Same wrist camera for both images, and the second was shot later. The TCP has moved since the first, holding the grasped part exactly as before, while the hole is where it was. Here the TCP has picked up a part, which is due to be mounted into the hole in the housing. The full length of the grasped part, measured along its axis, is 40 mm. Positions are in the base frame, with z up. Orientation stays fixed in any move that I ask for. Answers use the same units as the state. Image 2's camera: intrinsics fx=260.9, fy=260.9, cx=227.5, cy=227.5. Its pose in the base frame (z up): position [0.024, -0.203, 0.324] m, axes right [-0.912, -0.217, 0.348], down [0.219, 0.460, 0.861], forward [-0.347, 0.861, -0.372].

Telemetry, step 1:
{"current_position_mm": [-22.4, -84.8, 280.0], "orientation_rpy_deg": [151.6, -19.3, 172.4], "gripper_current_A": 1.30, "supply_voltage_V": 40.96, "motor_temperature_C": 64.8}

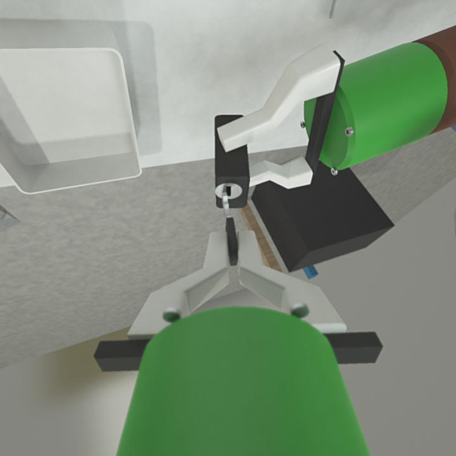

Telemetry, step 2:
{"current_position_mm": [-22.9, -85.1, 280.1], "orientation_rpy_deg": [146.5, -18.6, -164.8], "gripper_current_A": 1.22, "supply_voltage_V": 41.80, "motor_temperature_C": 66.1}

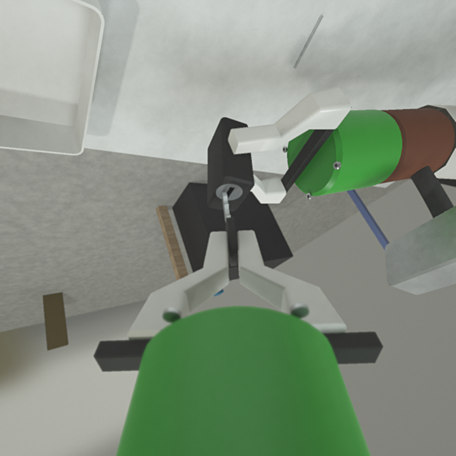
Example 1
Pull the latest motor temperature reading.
66.1 C

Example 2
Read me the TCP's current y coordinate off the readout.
-85.1

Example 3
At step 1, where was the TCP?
[-22.4, -84.8, 280.0]
